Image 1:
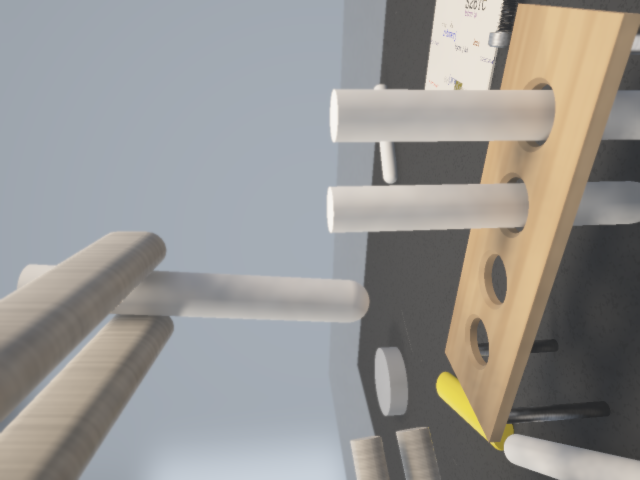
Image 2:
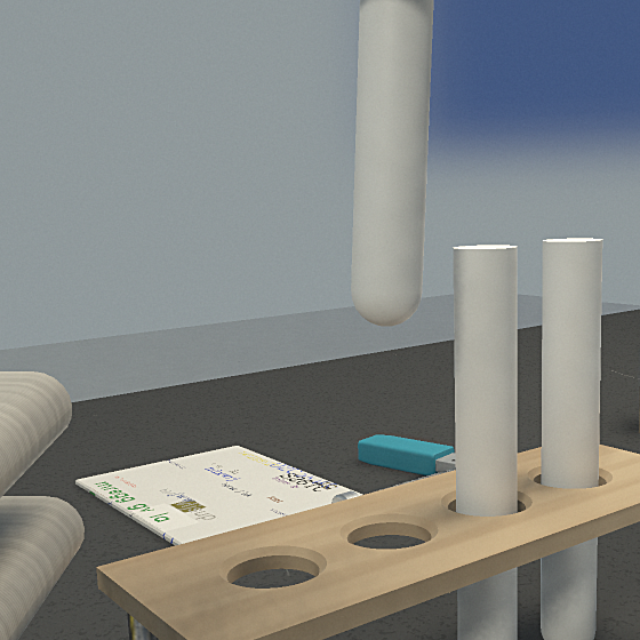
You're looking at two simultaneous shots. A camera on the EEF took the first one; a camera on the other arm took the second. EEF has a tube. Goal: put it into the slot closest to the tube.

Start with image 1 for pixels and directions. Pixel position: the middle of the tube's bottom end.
(368, 302)
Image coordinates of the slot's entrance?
(491, 279)
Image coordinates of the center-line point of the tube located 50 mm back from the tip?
(199, 294)
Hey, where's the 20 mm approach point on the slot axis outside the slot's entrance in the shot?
(431, 282)
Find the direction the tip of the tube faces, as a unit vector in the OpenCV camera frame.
[0.99, 0.06, 0.13]
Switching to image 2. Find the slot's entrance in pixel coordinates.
(389, 530)
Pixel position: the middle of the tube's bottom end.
(385, 325)
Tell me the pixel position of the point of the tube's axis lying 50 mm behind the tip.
(395, 37)
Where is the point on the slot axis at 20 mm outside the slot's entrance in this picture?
(386, 430)
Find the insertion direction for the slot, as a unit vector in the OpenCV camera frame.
[0.03, 0.98, 0.19]
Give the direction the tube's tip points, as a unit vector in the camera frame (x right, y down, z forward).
[-0.03, 0.99, 0.12]
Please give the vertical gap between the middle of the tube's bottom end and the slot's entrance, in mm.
40.8 mm
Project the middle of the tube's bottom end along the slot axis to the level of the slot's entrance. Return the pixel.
(391, 541)
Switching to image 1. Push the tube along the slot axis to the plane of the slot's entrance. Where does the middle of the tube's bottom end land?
(496, 296)
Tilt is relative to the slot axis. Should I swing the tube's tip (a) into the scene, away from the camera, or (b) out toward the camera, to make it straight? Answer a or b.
b
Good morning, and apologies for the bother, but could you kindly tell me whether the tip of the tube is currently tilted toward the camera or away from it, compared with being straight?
Away
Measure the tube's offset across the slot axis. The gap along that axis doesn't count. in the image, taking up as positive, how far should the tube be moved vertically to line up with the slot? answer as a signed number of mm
+5.3 mm
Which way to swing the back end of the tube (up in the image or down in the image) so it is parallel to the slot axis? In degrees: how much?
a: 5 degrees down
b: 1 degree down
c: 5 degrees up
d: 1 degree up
a
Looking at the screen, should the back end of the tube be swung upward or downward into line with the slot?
downward
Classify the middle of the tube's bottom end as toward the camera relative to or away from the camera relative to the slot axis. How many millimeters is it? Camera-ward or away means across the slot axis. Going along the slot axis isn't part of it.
Toward, 1.9 mm
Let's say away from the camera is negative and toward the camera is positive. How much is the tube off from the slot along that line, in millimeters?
+1.9 mm
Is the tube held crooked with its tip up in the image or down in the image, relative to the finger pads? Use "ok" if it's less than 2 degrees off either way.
Down
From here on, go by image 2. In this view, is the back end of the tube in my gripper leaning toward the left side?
No
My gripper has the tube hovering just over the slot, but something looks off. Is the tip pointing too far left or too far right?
Too far left.
